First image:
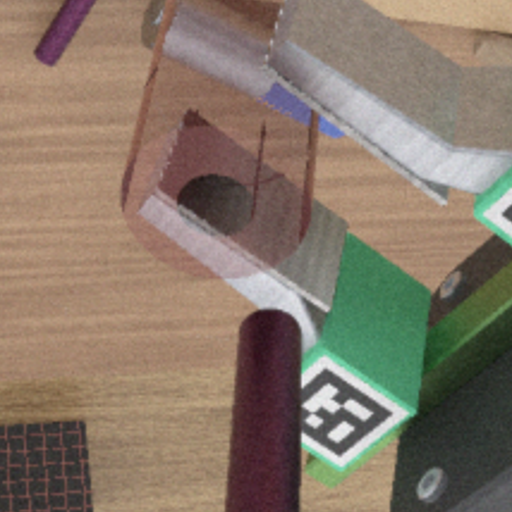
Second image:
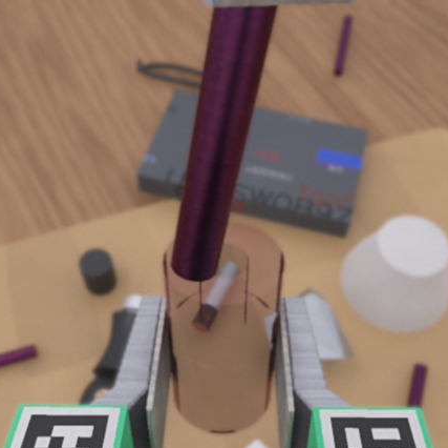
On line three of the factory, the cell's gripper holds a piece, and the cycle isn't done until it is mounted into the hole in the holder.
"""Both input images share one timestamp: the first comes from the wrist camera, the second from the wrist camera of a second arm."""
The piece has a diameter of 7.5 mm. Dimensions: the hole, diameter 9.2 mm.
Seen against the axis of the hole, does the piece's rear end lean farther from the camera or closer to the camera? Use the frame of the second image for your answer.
farther
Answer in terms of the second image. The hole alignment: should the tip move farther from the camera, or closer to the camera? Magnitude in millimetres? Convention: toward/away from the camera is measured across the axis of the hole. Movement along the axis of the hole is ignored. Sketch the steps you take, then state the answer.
The second image: tip at (193, 265), hole at (223, 259)
The first image: tip at (270, 335), hole at (215, 206)
Let g be the gap along the axis, d the offset away from the second image's camera, and s the offset to the right in the second image
s ≈ -5.1 mm
In the second image it looks -1.0 mm out along the axis: 0.73 g + 0.68 d + 0.02 s = -1.0
In the first image it looks 13.7 mm out along the axis: 0.62 g - 0.33 d - 0.71 s = 13.7
Solving: g = 9.9 mm, d = -11.9 mm
Answer: 11.9 mm farther
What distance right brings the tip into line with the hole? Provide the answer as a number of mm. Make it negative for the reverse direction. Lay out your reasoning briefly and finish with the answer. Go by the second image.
Tip at (193, 265), hole at (223, 259)
Gap along the axis ≈ 9.9 mm
Pushed straight in, it lands at (195, 308)
Its miss has a component of 28.8 px left
Scale that way ≈ 5.68 px/mm
Offset = 28.8 / 5.68 = 5.1 mm
Answer: 5.1
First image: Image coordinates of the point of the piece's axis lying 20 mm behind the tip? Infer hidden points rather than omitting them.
(265, 438)
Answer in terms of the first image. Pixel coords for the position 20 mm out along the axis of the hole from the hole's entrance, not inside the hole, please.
(196, 321)
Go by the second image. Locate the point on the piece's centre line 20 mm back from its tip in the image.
(215, 155)
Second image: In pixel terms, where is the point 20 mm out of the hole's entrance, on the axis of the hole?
(224, 168)
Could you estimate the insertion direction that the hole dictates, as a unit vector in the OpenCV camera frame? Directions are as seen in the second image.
[-0.02, 0.74, 0.67]
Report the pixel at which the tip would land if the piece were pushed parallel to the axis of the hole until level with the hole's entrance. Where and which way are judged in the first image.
(276, 280)
